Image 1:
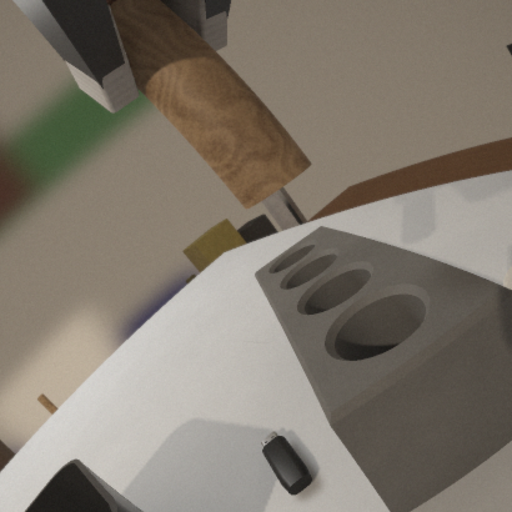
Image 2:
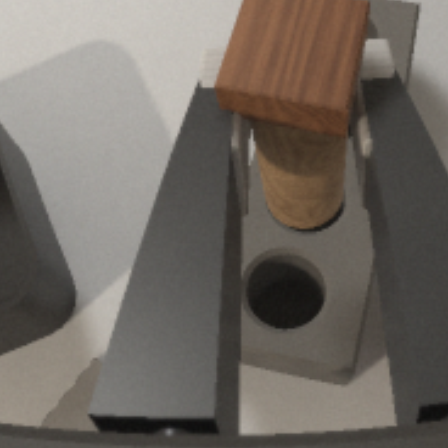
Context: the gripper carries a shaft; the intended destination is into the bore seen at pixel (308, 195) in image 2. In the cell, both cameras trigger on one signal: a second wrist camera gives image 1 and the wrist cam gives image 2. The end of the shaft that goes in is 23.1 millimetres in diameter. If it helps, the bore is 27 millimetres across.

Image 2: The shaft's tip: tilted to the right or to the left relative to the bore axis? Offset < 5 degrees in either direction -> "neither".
neither
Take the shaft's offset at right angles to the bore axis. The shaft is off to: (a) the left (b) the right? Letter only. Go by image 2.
a
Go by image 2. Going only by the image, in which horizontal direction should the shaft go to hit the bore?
Rightward
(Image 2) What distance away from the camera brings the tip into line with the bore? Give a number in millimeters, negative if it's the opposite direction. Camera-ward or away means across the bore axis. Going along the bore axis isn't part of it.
+14.2
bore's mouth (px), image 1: x=334, y=286
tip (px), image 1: x=278, y=185
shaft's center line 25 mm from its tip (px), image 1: x=222, y=117
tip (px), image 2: x=303, y=191
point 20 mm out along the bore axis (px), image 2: x=309, y=173
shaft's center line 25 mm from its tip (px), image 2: x=301, y=158
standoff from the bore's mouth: 40.0 mm
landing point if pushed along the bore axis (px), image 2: x=303, y=232
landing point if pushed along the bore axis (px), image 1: x=351, y=295
